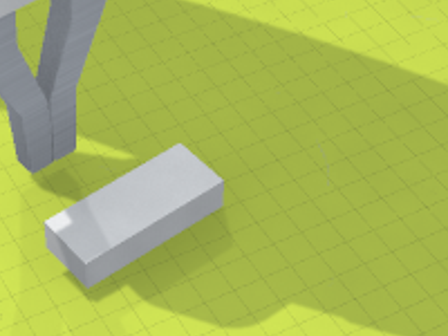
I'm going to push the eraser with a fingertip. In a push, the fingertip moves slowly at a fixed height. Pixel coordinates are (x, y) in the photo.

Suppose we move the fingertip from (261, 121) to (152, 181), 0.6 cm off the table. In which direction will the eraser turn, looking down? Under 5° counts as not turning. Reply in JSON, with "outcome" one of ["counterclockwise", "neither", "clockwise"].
{"outcome": "counterclockwise"}
